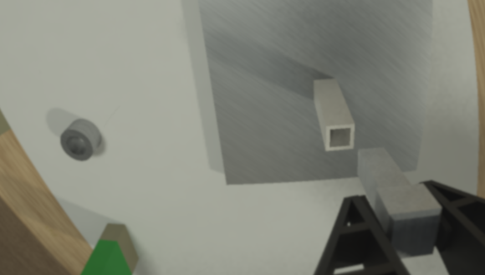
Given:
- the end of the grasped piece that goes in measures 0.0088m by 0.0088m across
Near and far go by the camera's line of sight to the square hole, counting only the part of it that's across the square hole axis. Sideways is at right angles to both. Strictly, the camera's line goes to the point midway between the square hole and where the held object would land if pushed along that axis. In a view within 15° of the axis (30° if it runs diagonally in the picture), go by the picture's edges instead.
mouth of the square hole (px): (340, 137)
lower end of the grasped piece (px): (370, 160)
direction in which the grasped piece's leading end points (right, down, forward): [0.21, -0.15, 0.97]
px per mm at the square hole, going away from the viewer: 1.9
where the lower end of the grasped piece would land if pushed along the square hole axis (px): (350, 111)
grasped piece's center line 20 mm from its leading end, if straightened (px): (384, 199)
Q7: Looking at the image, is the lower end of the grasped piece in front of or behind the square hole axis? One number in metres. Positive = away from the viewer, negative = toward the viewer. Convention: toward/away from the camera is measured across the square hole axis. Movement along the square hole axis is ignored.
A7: -0.0103
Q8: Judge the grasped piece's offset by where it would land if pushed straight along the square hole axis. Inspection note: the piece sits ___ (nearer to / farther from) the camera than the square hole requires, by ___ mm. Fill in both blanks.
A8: Nearer to, 10.3 mm
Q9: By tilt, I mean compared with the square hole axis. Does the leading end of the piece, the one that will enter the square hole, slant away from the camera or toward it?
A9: away
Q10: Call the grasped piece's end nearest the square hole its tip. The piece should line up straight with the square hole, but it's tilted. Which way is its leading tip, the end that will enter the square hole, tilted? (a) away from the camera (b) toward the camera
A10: a
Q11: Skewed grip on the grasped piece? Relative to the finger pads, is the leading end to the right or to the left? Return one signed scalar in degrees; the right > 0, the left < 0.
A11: 8
